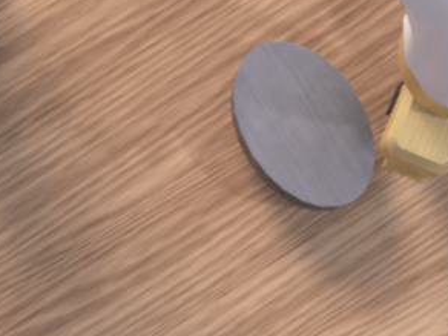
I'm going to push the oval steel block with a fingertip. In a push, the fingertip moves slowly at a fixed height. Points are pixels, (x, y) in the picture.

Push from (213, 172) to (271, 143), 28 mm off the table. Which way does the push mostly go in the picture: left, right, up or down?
right

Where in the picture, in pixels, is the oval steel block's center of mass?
(300, 127)

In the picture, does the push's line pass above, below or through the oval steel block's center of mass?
Through it

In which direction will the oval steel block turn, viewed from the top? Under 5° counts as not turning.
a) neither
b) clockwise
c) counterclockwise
a
